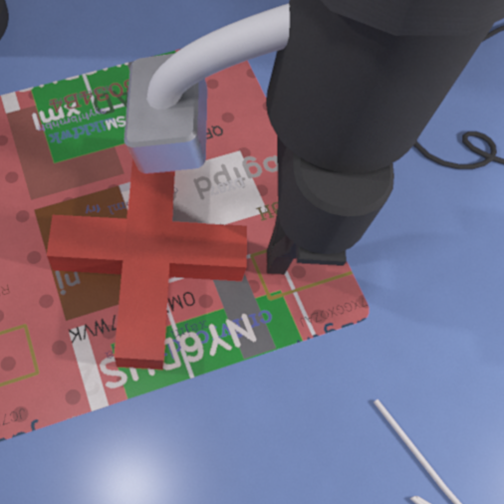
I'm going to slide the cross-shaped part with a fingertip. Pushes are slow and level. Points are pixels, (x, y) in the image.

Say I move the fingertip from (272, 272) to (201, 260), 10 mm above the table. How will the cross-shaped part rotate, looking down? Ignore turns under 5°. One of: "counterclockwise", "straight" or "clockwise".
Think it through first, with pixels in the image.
In the image, it goes mostly left.
The center of mass is at (148, 248).
The push's line passes through the center of mass.
Pushing left, through the center of mass, slides it with almost no turn.
Answer: straight
